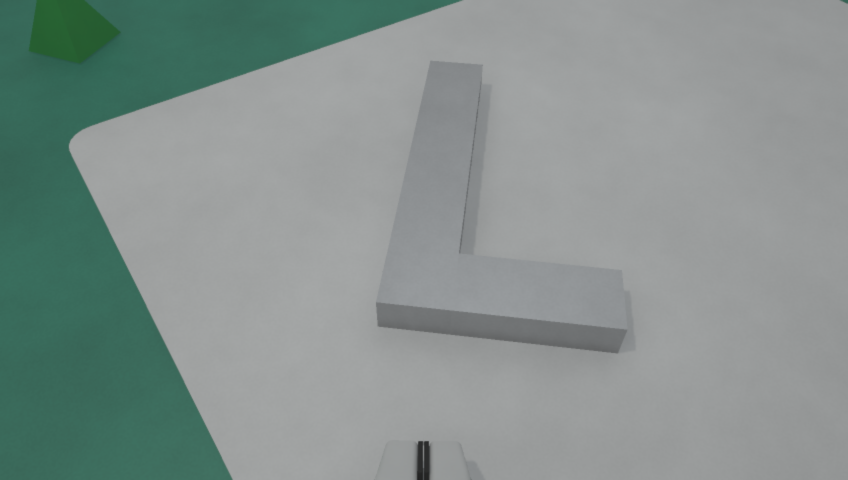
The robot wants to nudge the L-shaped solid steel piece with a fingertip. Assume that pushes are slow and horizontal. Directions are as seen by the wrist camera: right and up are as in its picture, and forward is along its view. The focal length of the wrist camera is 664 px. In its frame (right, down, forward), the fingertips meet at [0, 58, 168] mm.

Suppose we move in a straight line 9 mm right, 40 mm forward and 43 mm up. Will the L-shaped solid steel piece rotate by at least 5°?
No.

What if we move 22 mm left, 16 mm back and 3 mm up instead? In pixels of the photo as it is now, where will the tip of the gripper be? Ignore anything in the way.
[329, 477]
